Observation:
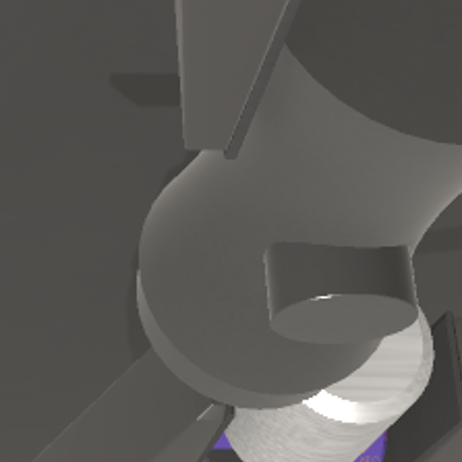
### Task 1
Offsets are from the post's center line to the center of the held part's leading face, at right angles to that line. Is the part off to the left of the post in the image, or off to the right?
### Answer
It's off to the left.
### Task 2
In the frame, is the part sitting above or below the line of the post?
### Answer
Above
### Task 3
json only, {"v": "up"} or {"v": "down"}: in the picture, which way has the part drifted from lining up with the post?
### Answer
{"v": "up"}
